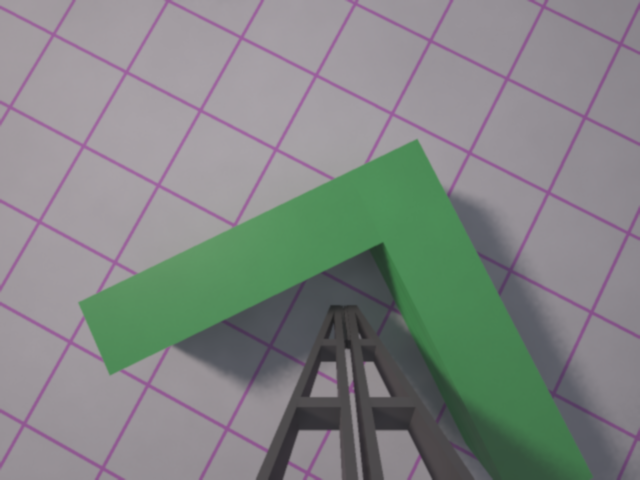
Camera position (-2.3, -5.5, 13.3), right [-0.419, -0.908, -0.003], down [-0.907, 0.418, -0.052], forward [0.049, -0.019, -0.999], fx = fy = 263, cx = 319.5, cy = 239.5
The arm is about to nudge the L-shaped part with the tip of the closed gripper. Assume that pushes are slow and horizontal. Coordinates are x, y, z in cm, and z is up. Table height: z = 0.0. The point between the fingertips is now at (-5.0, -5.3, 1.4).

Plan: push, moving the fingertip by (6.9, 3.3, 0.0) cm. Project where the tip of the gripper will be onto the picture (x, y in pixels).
(214, 202)

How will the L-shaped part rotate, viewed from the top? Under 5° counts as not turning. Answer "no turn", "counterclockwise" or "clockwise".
clockwise
